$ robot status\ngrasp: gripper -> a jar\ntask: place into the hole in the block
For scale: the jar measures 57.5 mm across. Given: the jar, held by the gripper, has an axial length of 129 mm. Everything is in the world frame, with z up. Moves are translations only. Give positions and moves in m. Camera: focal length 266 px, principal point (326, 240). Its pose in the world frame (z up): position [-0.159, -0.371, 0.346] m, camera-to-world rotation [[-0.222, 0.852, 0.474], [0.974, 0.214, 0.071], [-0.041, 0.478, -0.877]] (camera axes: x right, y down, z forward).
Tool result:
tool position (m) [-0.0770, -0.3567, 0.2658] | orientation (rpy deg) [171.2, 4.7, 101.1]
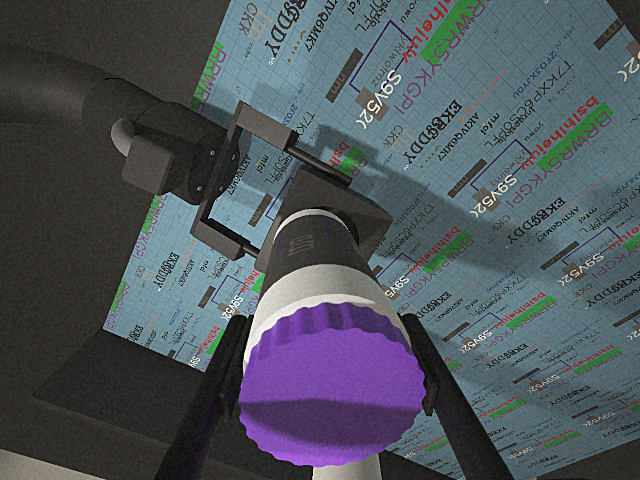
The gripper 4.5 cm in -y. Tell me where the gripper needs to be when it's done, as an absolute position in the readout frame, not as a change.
[-0.0770, -0.4017, 0.2658]
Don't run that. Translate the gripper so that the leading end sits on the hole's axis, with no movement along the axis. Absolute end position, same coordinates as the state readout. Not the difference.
[-0.0769, -0.3488, 0.2652]
